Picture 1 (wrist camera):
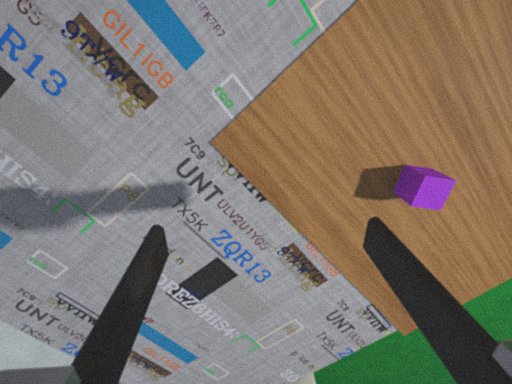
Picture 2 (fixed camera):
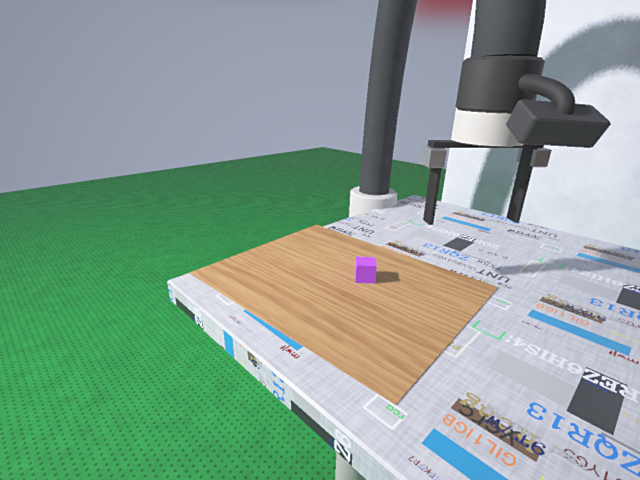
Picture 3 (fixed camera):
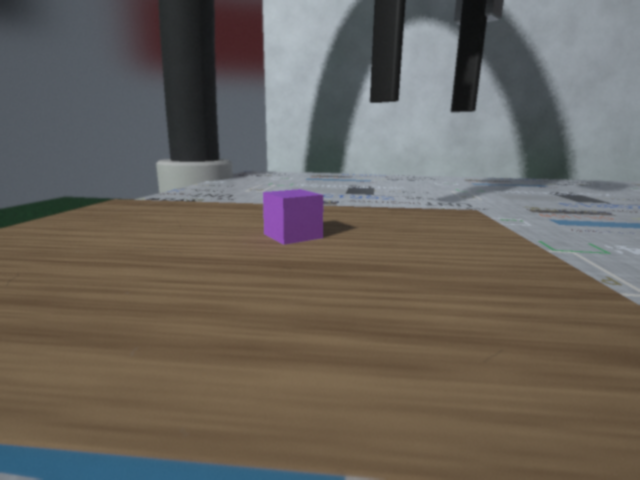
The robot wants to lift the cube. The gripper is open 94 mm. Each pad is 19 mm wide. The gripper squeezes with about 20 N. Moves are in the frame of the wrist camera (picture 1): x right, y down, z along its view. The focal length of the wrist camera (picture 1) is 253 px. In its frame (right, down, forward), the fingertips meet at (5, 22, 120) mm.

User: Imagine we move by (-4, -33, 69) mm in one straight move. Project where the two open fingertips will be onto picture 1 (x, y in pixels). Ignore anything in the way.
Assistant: (194, 179) and (320, 175)

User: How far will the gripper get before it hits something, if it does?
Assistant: About 70 mm

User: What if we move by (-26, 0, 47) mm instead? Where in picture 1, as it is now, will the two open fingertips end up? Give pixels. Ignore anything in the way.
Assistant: (151, 227) and (294, 222)

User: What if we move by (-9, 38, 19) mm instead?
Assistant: (162, 304) and (333, 296)

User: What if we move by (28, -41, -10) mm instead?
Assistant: (224, 148) and (437, 143)

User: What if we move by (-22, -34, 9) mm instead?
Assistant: (129, 170) and (315, 165)

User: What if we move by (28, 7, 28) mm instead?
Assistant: (232, 243) and (392, 237)

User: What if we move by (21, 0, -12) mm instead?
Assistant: (206, 246) and (423, 238)

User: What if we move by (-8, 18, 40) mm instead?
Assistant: (176, 258) and (325, 251)

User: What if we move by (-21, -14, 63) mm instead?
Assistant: (168, 204) and (298, 200)
